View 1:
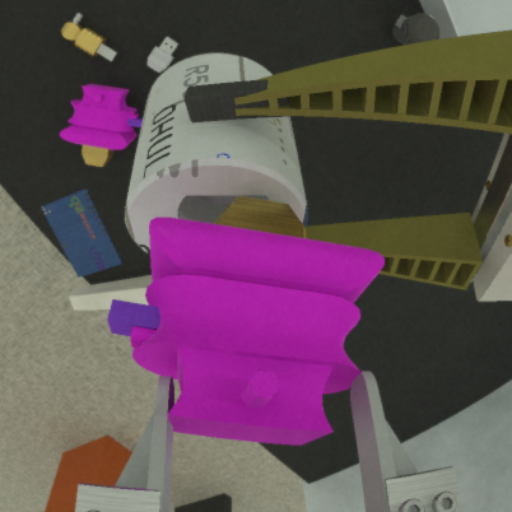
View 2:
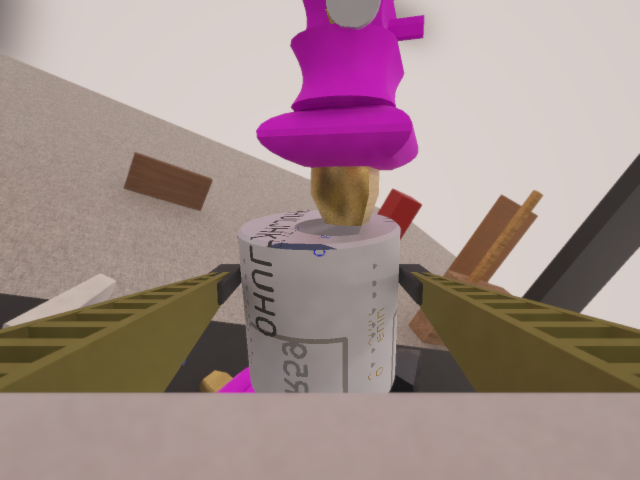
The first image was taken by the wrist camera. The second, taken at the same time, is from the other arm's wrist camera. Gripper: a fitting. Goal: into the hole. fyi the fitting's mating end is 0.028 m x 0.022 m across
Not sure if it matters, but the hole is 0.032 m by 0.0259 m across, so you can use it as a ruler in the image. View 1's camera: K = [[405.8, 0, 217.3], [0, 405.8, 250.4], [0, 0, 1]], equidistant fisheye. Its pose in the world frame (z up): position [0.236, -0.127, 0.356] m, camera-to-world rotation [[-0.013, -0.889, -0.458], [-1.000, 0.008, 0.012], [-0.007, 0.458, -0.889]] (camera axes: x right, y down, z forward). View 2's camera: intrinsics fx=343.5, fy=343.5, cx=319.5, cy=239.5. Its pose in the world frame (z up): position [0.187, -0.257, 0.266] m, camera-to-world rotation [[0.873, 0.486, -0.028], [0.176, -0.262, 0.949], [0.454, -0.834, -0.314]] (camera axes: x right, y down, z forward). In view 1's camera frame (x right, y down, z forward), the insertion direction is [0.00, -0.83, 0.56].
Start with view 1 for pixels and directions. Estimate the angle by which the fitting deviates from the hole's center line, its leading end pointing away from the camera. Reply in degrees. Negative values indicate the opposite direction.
1
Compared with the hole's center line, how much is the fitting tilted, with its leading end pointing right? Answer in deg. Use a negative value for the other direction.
6
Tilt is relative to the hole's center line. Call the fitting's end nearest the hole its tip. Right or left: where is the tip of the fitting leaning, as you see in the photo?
right
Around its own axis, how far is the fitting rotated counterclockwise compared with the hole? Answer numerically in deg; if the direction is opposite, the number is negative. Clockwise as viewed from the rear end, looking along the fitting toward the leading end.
-6
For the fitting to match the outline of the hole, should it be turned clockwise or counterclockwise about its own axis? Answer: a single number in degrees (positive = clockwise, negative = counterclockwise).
-6
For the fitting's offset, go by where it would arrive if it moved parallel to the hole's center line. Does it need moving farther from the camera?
Yes.
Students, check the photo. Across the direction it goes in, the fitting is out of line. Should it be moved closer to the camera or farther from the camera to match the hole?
Farther
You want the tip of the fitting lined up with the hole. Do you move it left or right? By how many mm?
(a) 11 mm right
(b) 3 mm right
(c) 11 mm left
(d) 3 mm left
c
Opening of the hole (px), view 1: (225, 215)
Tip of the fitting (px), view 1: (260, 210)
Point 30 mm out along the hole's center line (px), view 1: (226, 296)
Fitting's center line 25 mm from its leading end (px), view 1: (256, 279)
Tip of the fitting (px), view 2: (350, 222)
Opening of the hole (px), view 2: (335, 225)
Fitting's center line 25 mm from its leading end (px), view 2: (352, 149)
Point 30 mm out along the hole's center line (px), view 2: (334, 145)
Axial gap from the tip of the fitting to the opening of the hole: 4 mm
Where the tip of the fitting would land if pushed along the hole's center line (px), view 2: (350, 232)
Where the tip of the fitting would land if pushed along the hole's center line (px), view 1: (260, 201)
